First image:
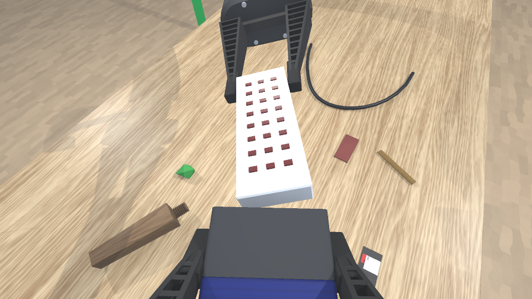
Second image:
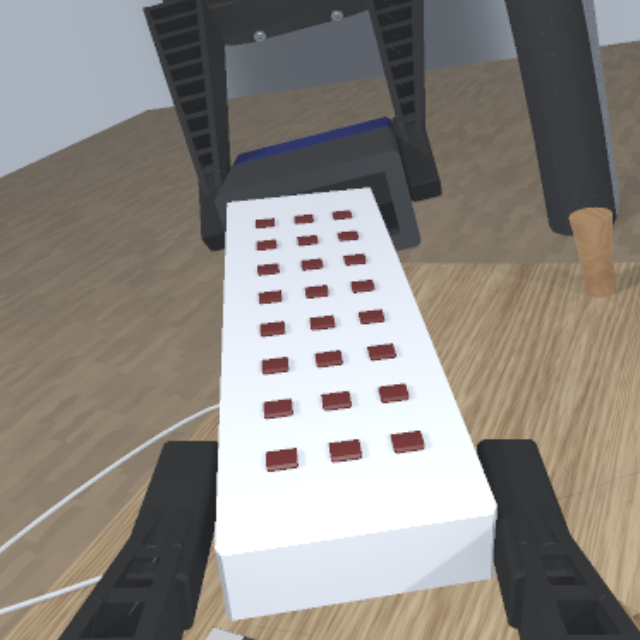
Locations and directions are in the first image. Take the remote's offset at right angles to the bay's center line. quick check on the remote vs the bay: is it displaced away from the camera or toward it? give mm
toward the camera, 5.4 mm
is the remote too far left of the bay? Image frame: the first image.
no
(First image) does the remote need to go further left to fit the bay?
yes
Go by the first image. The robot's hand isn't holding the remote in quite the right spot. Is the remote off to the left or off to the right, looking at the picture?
It's off to the right.
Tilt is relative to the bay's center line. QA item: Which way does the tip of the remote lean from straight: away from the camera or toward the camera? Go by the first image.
The tip leans 7° toward the camera.
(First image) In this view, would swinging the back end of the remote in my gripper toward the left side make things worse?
Yes
